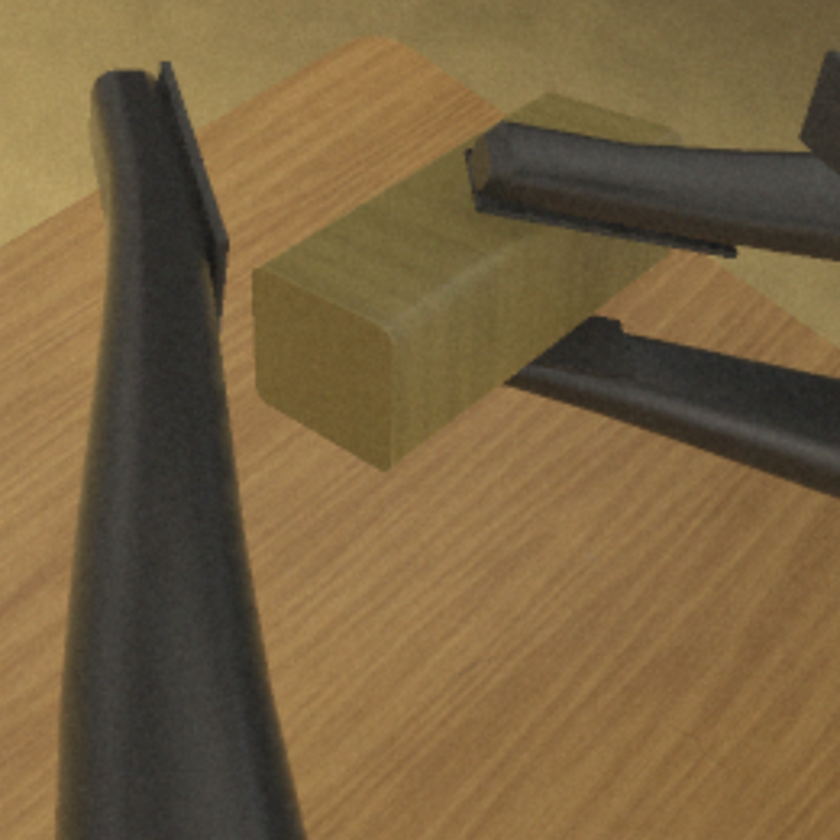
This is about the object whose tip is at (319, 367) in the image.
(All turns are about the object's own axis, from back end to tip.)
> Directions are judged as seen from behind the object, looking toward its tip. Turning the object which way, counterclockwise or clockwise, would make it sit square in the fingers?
counterclockwise
